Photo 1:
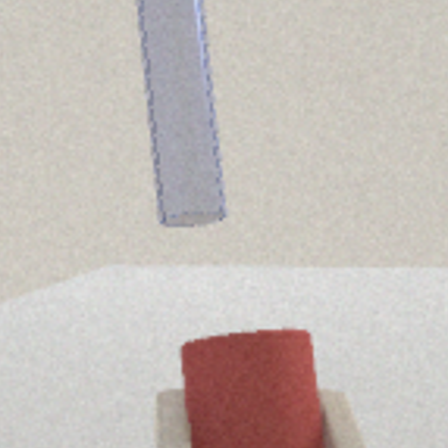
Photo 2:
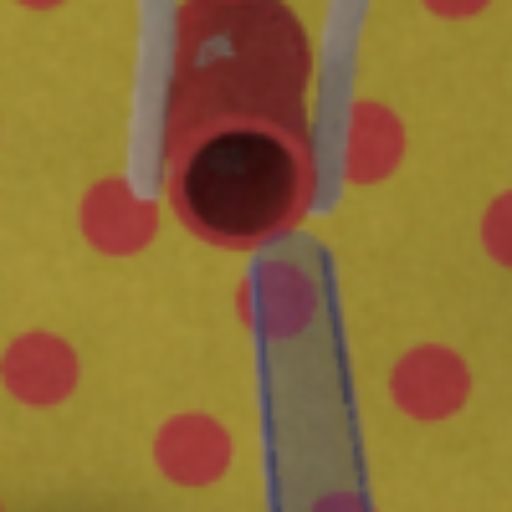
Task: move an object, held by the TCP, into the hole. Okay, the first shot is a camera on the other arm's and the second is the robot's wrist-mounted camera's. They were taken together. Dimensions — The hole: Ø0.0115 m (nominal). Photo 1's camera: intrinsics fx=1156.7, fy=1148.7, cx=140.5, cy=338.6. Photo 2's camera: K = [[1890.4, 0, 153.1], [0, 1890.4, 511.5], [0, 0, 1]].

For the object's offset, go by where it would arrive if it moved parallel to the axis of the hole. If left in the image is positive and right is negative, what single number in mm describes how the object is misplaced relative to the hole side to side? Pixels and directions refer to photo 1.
+5 mm
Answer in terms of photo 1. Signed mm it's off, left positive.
5 mm
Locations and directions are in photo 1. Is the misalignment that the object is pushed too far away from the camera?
Yes
